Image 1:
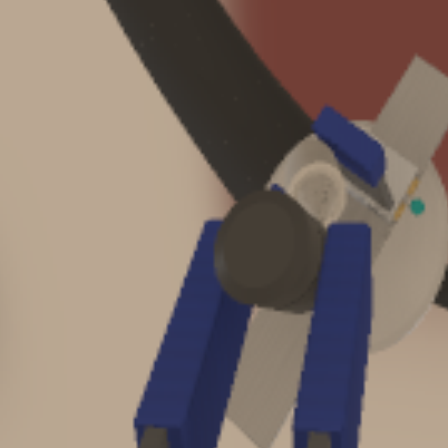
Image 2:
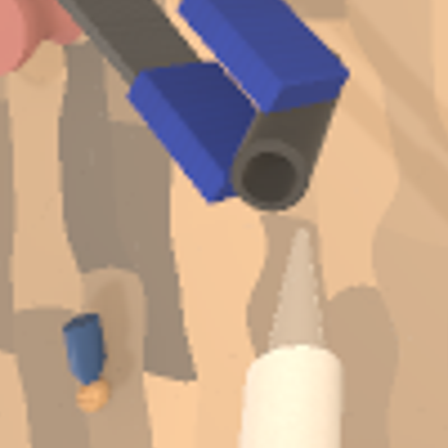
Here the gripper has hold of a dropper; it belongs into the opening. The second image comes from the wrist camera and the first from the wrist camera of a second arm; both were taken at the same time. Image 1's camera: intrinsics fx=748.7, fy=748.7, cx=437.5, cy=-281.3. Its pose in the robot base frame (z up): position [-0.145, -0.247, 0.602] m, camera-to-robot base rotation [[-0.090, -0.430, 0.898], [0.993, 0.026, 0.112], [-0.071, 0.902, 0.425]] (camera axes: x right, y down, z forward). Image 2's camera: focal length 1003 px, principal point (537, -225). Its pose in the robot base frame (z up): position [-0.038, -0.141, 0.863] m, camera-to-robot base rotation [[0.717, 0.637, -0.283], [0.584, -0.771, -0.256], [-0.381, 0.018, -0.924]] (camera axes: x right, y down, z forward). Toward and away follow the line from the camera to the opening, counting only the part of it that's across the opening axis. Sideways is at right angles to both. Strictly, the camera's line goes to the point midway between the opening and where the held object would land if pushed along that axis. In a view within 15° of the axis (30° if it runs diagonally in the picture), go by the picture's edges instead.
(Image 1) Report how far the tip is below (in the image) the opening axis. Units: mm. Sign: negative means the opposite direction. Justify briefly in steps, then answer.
Tip at (321, 219), opening at (302, 266)
Gap along the axis ≈ 9.1 mm
Pushed straight in, it lands at (314, 212)
Its miss has a component of 53.8 px toward the top of the picture
Scale that way ≈ 7.3 px/mm
Offset = 53.8 / 7.3 = 7.4 mm
Answer: -7.4

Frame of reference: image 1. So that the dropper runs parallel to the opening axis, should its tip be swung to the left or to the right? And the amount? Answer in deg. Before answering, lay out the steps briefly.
Tip at (321, 219)
50 mm back along its center line: (312, 171)
If it were straight, that would be at (351, 247)
The difference has a component of 43.3 px to the left
At about 4.25 px/mm, that's 43.3 / 4.25 = 10.2 mm
Its tail end leans asin(10.2 / 50) = 12° that way, so its tip points to the right
Answer: 12 degrees left

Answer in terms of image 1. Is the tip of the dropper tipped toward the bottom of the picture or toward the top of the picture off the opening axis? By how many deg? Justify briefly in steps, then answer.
Tip at (321, 219)
50 mm back along its center line: (312, 171)
If it were straight, that would be at (351, 247)
The difference has a component of 73.8 px toward the top of the picture
At about 5.06 px/mm, that's 73.8 / 5.06 = 14.6 mm
Its tail end leans asin(14.6 / 50) = 17° that way, so its tip points toward the bottom of the picture
Answer: 17 degrees down
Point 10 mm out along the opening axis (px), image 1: (311, 270)
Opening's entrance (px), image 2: (269, 177)
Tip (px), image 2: (302, 231)
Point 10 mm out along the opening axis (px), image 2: (252, 217)
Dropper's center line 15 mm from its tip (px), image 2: (296, 330)
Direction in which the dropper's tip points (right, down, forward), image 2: [-0.15, -0.50, 0.85]
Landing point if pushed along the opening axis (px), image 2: (314, 195)

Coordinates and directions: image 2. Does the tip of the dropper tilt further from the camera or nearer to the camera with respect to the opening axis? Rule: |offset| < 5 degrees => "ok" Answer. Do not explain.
Nearer

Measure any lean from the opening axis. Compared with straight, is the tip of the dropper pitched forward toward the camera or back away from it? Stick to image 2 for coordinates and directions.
The tip is pitched forward toward the camera.
